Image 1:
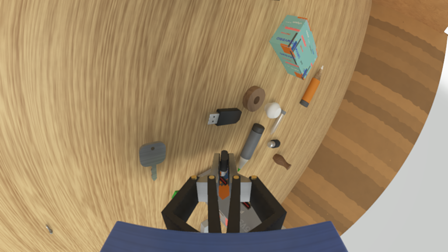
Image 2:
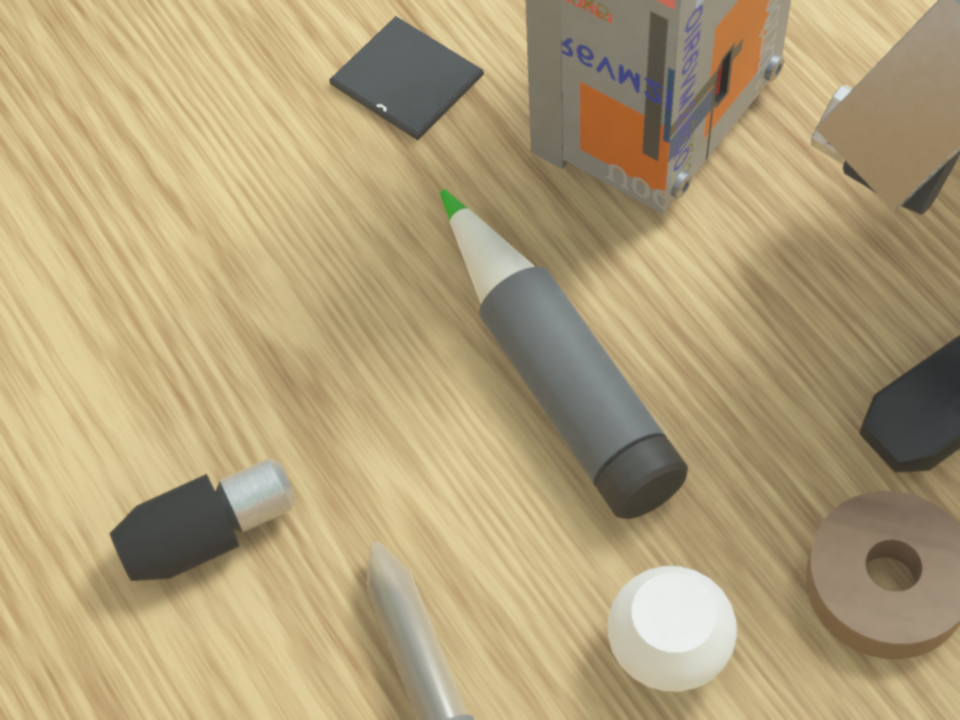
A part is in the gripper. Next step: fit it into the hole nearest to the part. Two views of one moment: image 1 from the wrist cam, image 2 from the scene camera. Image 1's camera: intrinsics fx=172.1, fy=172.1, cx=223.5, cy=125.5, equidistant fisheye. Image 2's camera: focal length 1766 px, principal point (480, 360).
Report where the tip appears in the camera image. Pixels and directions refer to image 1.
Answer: (223, 171)
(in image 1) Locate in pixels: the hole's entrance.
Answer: (223, 180)
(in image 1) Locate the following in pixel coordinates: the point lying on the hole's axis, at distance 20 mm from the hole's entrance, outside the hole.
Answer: (223, 170)
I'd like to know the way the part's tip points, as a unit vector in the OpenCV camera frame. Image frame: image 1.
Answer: [-0.05, 0.81, 0.59]
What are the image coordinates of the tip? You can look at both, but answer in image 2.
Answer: (825, 115)
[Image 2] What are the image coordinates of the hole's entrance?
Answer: (722, 79)
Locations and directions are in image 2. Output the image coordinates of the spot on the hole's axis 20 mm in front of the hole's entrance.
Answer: (804, 121)
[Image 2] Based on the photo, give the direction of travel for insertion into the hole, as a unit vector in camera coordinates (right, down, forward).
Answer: [-0.81, -0.49, 0.32]
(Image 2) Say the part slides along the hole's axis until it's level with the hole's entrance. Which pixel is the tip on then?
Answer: (728, 65)
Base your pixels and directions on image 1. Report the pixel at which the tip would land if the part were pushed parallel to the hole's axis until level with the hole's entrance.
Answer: (223, 182)
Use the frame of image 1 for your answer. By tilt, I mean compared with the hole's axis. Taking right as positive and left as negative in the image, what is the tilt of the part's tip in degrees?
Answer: -3°
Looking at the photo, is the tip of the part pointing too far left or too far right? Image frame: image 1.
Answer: It's pointing too far left.
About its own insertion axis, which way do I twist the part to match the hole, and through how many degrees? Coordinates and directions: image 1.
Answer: Counterclockwise, through 38 degrees.
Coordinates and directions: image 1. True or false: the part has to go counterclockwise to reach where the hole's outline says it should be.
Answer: True.
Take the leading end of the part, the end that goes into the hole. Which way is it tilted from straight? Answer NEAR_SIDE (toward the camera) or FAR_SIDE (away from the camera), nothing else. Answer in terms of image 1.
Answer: NEAR_SIDE
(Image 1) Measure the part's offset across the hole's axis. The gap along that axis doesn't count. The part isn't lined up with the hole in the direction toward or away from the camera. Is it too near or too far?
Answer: Too near
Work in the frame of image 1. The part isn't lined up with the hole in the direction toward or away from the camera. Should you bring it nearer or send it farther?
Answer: Farther
